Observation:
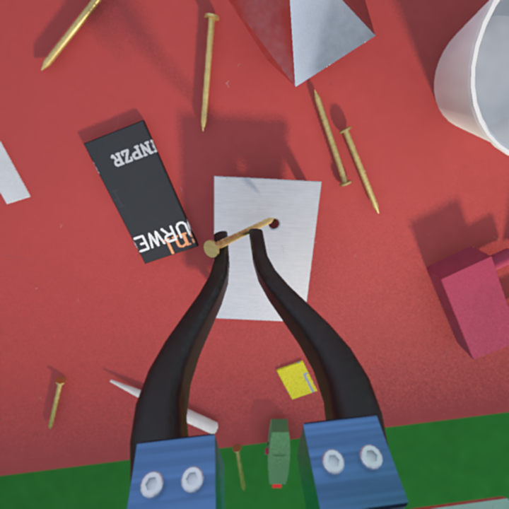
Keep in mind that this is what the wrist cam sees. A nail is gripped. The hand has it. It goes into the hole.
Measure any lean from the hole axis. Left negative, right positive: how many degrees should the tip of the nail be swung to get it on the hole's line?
-30.9°
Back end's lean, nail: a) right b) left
b
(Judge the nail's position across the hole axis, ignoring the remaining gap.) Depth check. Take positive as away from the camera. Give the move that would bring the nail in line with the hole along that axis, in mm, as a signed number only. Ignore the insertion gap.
+4.9
